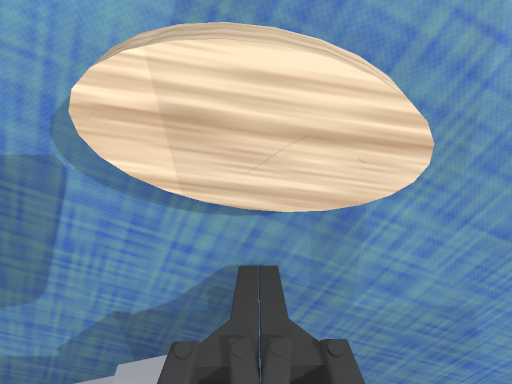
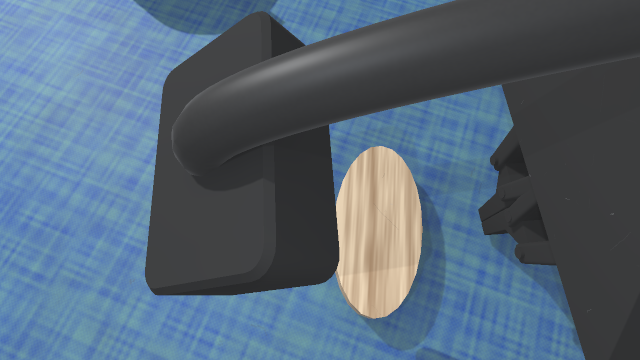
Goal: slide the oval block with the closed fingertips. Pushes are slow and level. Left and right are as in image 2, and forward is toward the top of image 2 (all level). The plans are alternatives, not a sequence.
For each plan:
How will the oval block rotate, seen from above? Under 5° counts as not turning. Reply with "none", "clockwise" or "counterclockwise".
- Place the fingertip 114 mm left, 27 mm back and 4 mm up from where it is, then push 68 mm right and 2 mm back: counterclockwise
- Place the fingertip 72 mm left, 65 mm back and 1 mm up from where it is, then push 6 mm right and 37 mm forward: none
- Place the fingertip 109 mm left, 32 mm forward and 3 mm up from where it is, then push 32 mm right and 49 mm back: counterclockwise
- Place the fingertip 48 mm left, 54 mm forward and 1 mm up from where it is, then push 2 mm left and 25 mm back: none
